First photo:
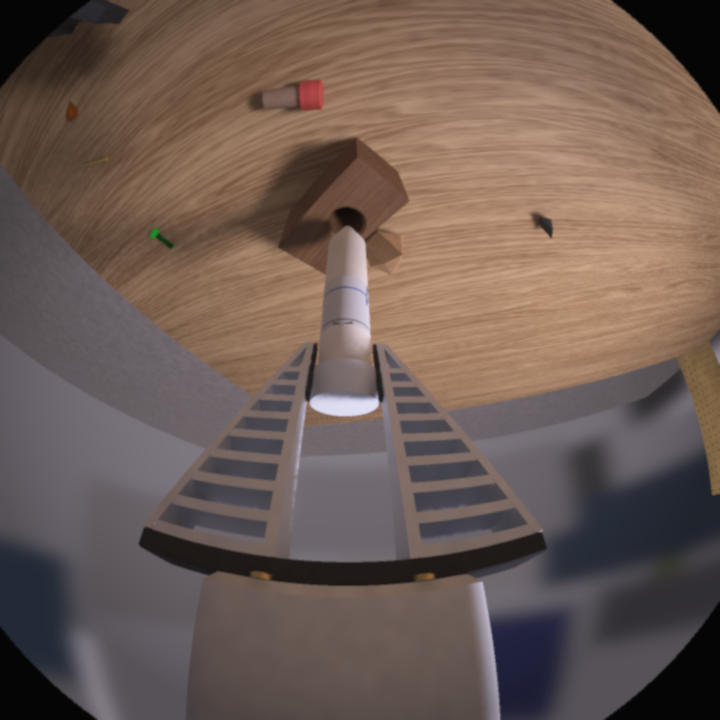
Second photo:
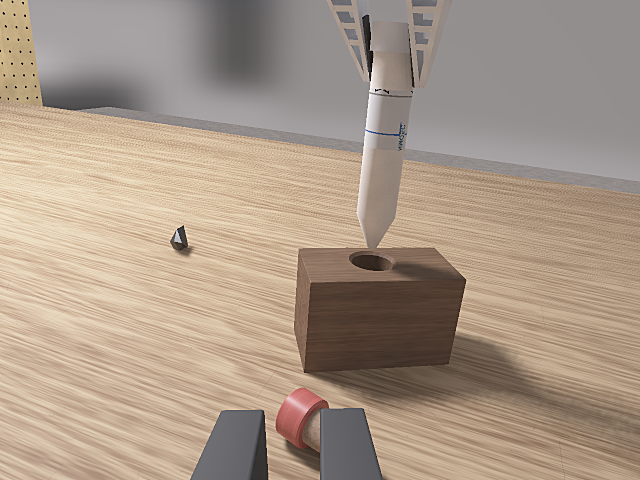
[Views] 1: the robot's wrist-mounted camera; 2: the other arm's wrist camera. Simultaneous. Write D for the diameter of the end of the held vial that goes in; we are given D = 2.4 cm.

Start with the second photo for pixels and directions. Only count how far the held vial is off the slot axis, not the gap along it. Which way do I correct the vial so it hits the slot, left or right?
right
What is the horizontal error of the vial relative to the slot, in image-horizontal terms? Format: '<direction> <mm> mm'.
left 1.4 mm
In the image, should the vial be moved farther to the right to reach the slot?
Yes
